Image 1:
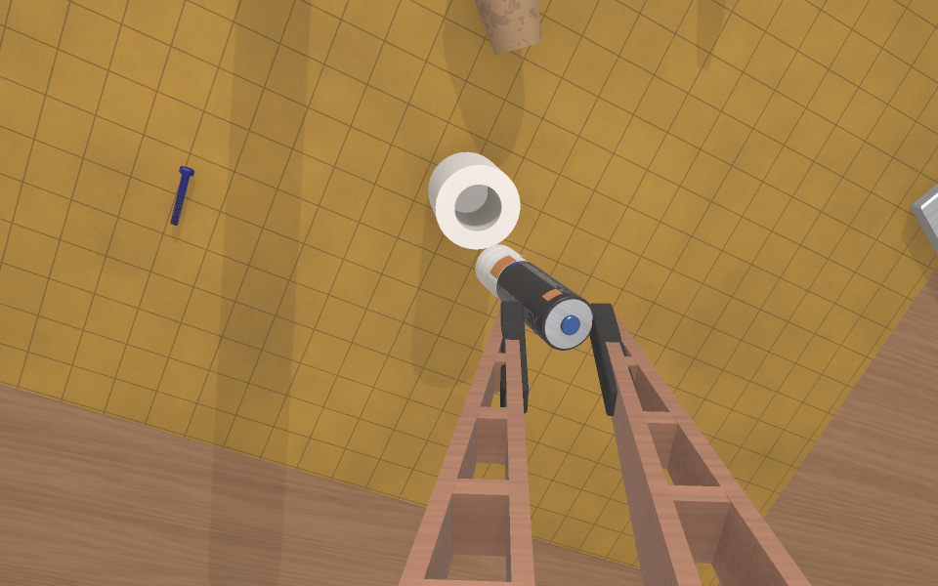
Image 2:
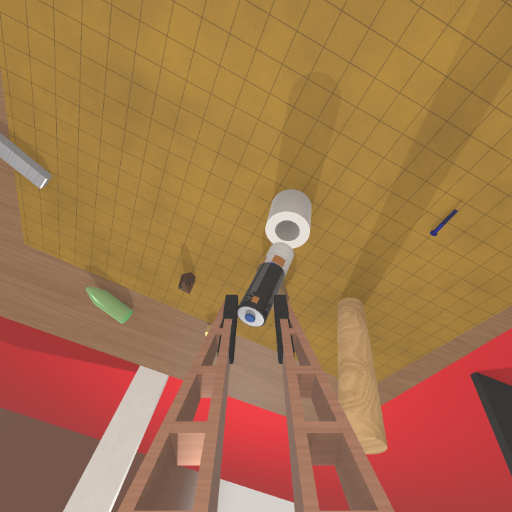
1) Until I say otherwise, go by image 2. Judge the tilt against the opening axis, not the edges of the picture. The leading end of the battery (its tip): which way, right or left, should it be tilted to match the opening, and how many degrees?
Left, 10°
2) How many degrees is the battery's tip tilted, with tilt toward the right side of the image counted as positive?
10°
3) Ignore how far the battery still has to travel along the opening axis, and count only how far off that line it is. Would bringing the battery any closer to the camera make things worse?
Yes
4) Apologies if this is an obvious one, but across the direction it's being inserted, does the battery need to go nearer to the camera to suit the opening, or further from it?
further
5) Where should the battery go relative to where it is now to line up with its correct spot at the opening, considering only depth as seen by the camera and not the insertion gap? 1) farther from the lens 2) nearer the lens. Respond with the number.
1
